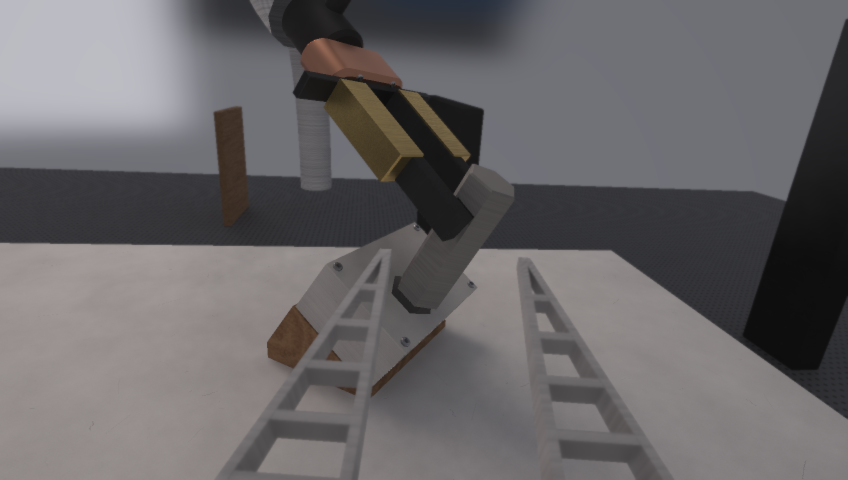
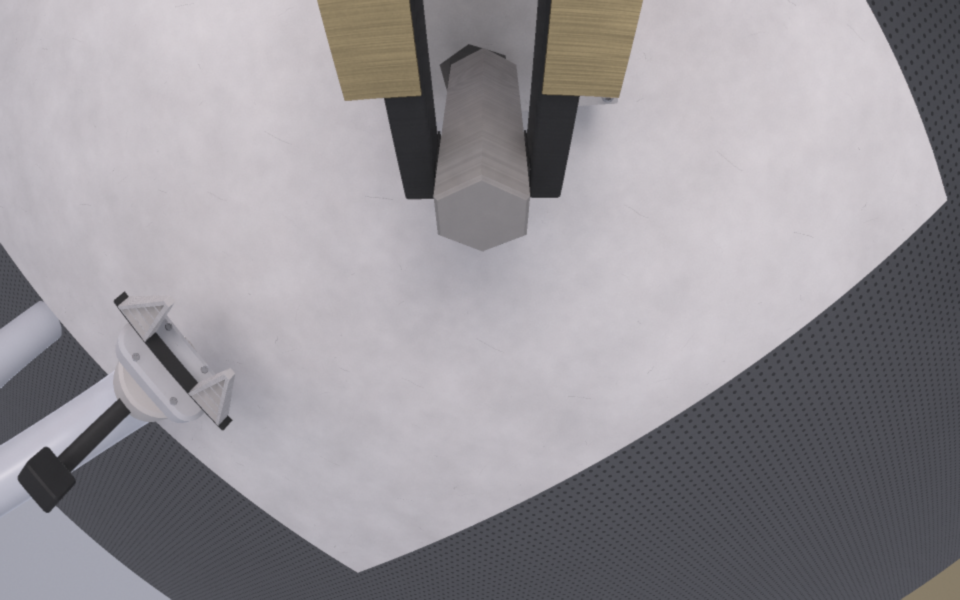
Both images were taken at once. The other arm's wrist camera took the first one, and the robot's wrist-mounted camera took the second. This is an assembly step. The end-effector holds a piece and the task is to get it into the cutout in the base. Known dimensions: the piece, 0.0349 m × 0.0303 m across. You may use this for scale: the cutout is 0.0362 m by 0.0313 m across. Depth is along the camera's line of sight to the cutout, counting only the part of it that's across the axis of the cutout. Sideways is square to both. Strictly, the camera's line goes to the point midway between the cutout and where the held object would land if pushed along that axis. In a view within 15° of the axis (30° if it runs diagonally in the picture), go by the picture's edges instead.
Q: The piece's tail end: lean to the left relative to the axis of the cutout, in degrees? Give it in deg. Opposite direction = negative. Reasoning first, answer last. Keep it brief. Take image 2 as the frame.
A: Tip at (483, 79)
50 mm back along its center line: (483, 136)
If it were straight, that would be at (484, 149)
The difference has a component of 1.6 px to the left
At about 2.5 px/mm, that's 1.6 / 2.5 = 0.6 mm
Its tail end leans asin(0.6 / 50) = 1° that way, so its tip points to the right
Answer: 1

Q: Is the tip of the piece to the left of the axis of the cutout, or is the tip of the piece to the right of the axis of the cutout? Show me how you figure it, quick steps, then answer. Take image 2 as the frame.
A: Tip at (483, 79), cutout at (475, 74)
Gap along the axis ≈ 2.3 mm
Pushed straight in, it lands at (483, 76)
Its miss has a component of 8.2 px to the right
Scale that way ≈ 2.09 px/mm
Offset = 8.2 / 2.09 = 3.9 mm
Answer: Right

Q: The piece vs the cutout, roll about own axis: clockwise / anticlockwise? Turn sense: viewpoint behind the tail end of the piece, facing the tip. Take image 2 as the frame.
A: Clockwise

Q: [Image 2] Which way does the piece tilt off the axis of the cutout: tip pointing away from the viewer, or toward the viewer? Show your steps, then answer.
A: If it were straight, the piece would be seen about 35° from end-on
It's seen about 27° from end-on
Its tail end leans 35 - 27 = 8° toward the viewer, so its tip points away from the viewer
Answer: Away

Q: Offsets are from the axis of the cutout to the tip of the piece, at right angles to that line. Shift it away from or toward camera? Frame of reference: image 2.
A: Toward

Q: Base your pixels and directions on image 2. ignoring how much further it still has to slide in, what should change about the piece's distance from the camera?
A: make it closer
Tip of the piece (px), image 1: (418, 292)
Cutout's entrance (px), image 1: (412, 294)
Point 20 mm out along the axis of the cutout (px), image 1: (428, 277)
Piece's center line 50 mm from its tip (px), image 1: (454, 239)
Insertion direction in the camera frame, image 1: [-0.56, 0.65, 0.52]
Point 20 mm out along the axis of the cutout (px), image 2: (475, 99)
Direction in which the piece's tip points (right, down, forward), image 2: [0.01, -0.81, 0.58]
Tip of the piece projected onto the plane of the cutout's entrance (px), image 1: (416, 294)
